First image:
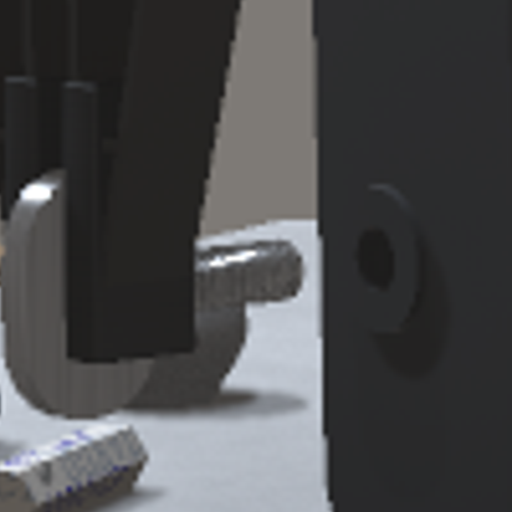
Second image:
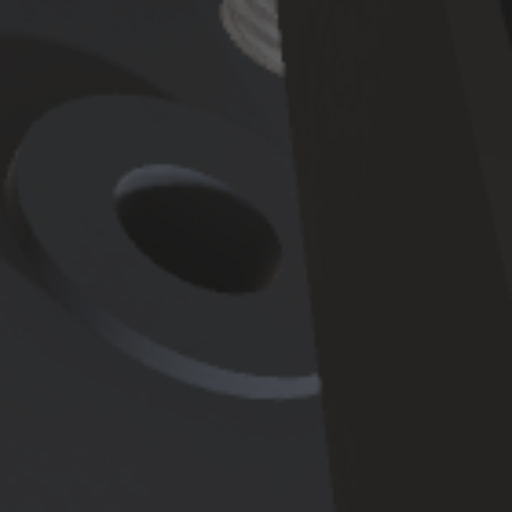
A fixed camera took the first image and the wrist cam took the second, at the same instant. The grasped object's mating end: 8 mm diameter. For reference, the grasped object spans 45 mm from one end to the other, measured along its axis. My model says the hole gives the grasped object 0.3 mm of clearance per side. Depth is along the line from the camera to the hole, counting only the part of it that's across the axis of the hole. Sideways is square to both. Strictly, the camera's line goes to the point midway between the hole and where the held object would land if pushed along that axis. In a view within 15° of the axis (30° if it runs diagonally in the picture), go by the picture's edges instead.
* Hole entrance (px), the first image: (375,259)
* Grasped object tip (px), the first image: (284,269)
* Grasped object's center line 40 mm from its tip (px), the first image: (42,298)
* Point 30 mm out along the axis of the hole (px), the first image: (178,282)
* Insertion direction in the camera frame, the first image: [0.83, -0.04, 0.55]
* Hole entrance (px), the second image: (198,227)
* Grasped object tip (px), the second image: (302,30)
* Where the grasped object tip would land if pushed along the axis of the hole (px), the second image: (202,228)
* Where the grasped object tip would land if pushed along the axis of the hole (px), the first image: (374,259)

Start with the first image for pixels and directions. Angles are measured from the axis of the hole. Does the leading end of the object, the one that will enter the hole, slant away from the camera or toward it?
away

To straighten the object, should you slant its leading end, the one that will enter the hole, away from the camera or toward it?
toward
